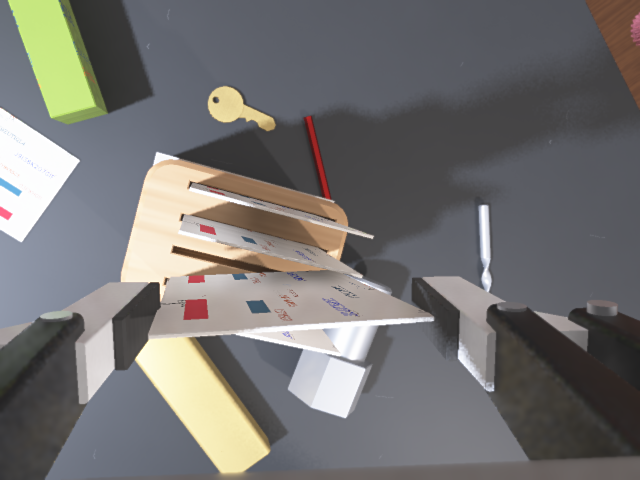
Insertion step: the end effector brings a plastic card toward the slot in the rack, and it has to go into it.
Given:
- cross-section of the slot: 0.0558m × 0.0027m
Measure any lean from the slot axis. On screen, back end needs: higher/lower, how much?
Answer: Lower, 3°

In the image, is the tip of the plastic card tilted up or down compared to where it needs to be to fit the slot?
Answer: down

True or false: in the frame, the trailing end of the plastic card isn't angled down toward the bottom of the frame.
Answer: True

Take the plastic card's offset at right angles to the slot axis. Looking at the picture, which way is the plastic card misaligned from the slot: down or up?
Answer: Up

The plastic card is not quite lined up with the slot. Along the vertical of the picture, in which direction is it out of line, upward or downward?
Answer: Upward

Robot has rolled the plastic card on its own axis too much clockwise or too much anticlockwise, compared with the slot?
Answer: anticlockwise

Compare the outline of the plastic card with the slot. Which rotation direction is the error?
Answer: Counterclockwise
